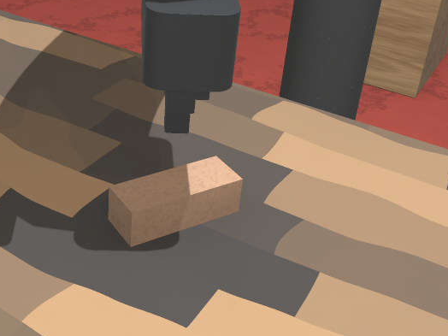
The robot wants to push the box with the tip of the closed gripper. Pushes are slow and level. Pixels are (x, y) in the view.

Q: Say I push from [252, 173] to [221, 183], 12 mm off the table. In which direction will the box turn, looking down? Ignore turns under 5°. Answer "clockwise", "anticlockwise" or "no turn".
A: no turn
